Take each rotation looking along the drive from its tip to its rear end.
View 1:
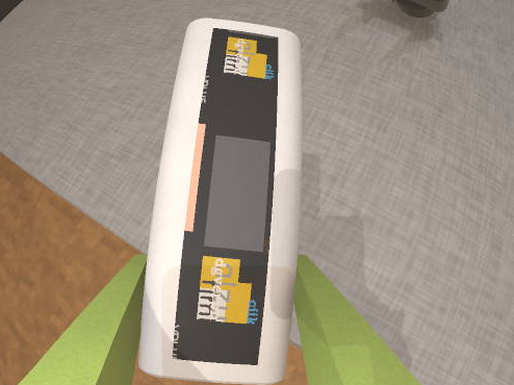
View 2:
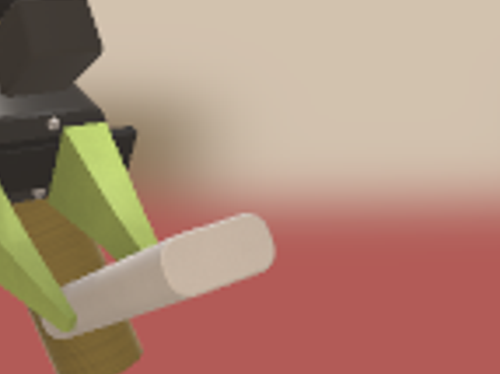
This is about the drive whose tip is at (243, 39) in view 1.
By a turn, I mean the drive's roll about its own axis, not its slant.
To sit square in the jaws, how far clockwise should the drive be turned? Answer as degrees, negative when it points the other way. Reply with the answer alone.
4.4
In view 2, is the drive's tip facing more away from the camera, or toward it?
toward
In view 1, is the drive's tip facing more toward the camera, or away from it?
away
